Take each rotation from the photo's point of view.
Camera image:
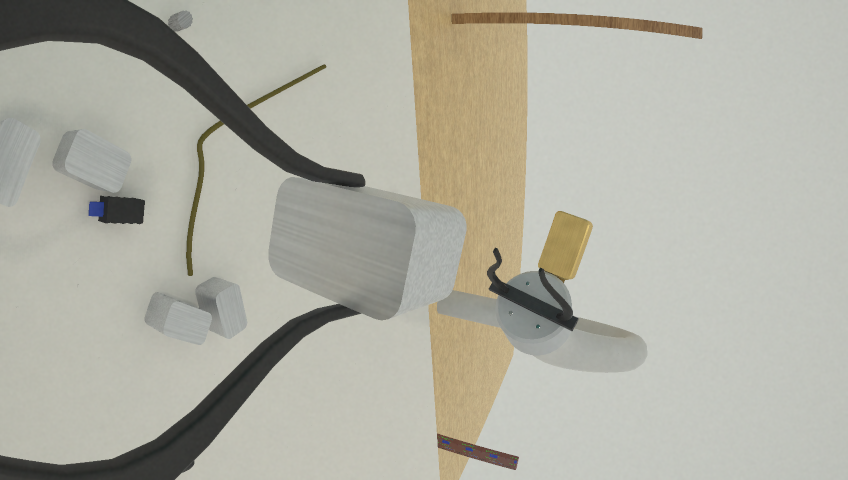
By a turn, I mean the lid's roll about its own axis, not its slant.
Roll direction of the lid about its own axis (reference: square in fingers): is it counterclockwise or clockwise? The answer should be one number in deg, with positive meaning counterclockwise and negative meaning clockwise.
-16
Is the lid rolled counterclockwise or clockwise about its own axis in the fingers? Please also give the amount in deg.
Clockwise, 16°
